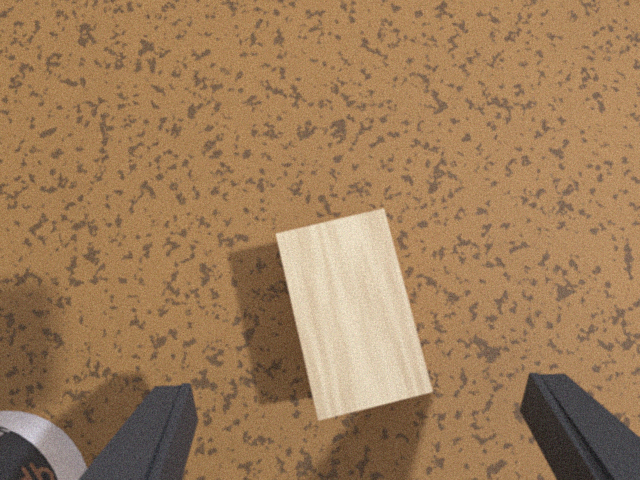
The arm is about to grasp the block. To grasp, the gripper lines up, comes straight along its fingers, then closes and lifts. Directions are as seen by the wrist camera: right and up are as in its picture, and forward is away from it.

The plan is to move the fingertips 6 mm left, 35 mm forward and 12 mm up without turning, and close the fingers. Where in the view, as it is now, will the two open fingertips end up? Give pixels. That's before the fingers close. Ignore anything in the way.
(206, 328) and (457, 320)

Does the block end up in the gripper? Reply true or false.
true
